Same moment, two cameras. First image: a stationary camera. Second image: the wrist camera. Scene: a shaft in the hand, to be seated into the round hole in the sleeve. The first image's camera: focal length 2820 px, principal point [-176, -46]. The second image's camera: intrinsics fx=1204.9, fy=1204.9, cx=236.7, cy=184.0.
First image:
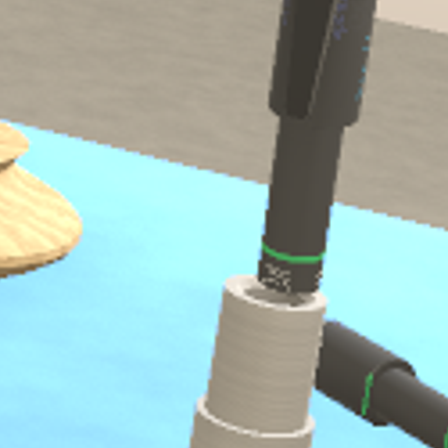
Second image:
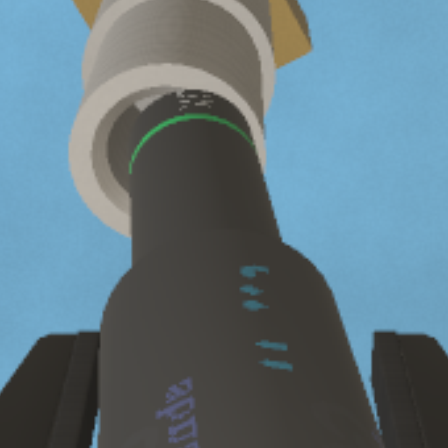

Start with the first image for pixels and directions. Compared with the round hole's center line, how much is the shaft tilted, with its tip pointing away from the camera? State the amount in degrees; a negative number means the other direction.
5

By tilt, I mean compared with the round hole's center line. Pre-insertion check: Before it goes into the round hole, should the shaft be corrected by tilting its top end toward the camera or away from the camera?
Its top end should be tilted 5° away from the camera.

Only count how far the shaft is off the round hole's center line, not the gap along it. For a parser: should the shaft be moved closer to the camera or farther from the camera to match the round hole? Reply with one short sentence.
It should be moved farther from the camera.

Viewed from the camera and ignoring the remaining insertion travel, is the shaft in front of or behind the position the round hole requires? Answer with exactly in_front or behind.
in_front

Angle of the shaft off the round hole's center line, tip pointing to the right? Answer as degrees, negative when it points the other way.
1
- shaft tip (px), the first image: [288, 281]
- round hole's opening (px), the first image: [275, 291]
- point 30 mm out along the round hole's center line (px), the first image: [296, 170]
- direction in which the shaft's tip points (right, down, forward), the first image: [-0.09, 0.95, 0.30]
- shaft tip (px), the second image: [191, 148]
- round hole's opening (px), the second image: [167, 157]
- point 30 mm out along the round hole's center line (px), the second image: [151, 273]
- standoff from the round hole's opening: 4.3 mm
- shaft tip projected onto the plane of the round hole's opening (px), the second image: [192, 134]
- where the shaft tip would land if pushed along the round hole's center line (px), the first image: [285, 298]

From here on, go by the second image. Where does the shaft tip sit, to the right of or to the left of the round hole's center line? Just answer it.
right

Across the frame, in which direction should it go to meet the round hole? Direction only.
left
